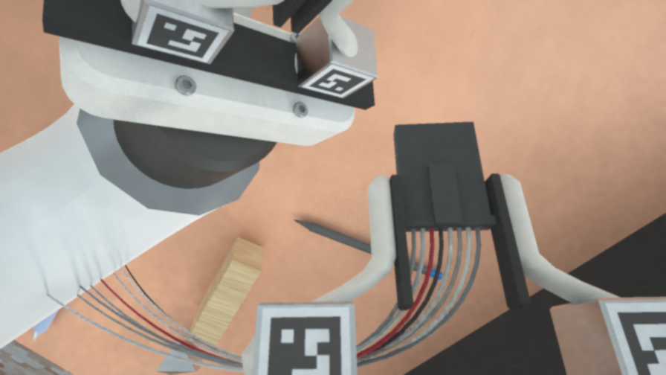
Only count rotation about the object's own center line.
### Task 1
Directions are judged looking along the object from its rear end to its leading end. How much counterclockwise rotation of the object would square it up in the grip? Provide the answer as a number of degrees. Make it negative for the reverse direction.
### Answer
-4.0
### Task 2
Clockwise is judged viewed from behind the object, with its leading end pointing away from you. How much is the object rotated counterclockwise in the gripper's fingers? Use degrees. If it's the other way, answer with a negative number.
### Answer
4.0
